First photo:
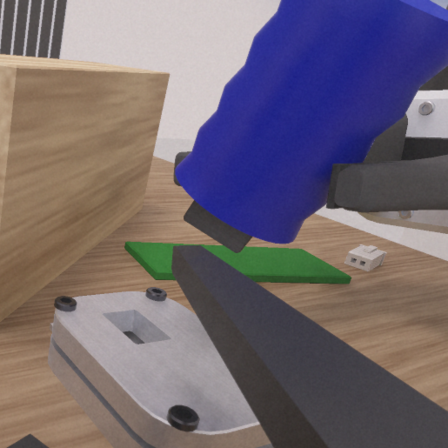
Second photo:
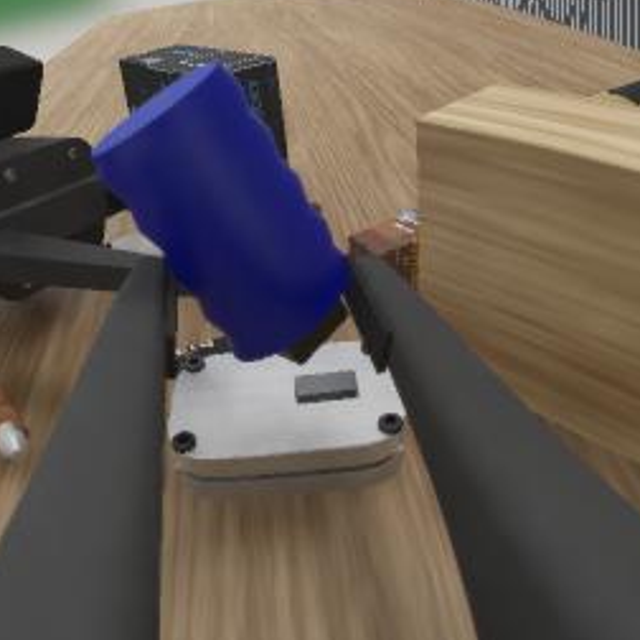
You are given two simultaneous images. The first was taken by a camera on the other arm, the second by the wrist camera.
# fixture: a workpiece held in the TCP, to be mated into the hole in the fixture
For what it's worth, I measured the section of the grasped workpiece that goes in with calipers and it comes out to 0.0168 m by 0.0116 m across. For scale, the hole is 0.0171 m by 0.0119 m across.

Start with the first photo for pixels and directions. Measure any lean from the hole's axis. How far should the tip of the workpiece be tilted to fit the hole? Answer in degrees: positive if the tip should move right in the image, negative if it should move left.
+17°
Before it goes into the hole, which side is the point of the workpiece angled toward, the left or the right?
It's angled toward the left.
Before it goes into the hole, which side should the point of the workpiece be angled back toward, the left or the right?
It should be angled back toward the right.
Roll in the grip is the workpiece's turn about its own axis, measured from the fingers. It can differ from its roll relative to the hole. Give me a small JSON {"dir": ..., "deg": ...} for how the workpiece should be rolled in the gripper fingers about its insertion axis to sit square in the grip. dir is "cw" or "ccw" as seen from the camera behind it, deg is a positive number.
{"dir": "cw", "deg": 30}
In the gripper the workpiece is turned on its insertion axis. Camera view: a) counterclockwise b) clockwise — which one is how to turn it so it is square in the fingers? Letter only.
b
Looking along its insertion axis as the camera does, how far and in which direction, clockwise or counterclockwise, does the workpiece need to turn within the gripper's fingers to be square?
It needs to turn 30° clockwise in the fingers.
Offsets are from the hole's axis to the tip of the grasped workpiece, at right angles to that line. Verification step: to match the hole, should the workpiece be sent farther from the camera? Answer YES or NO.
NO
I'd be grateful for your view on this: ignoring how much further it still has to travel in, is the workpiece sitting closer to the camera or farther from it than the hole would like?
farther
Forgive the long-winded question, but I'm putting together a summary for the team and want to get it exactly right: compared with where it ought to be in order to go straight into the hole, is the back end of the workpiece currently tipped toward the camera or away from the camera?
Toward
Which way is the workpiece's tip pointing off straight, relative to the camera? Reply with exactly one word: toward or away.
away
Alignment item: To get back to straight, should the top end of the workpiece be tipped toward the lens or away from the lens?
The top end should be tipped 17° away from the lens.
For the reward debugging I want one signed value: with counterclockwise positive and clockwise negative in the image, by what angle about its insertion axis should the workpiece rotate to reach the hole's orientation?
-37°
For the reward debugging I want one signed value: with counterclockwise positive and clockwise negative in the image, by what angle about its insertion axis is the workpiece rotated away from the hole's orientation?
37°
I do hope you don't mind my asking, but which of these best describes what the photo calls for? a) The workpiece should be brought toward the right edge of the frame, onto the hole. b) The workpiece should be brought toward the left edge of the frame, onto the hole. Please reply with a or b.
b
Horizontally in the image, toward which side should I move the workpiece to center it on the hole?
The left.
